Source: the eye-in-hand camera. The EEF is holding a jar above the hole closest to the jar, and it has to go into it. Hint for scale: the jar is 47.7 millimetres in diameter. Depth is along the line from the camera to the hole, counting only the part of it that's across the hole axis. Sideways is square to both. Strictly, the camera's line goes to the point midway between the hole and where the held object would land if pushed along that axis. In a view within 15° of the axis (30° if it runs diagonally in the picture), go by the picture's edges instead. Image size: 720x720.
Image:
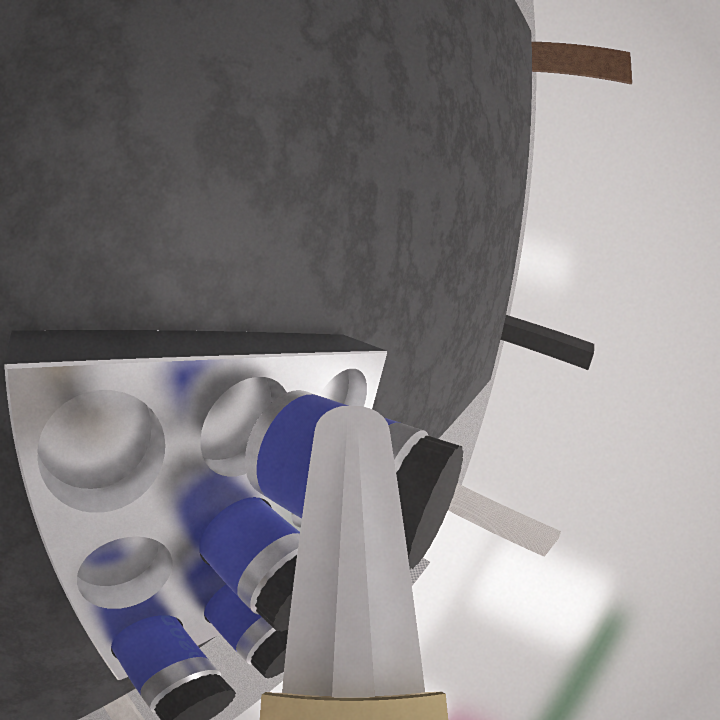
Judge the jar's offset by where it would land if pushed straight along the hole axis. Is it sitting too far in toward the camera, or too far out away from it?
Too far out away from it
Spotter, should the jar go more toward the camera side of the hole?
Yes
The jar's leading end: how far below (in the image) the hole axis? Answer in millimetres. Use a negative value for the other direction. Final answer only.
-4.6
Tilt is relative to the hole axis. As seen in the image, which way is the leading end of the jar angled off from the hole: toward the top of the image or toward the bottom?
bottom
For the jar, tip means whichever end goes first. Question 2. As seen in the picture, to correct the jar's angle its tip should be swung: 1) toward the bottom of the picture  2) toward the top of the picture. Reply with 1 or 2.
2
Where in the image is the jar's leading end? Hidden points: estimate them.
(284, 442)
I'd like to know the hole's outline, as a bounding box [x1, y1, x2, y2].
[200, 376, 290, 476]
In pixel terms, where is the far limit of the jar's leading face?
(307, 459)
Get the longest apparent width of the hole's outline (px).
110 px
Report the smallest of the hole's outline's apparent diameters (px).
77 px
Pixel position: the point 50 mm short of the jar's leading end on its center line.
(389, 489)
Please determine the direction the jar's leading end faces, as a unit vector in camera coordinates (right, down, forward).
[-0.84, -0.21, 0.50]
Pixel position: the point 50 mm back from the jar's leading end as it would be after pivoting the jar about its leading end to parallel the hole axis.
(380, 505)
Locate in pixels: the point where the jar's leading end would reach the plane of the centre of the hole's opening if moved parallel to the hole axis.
(258, 423)
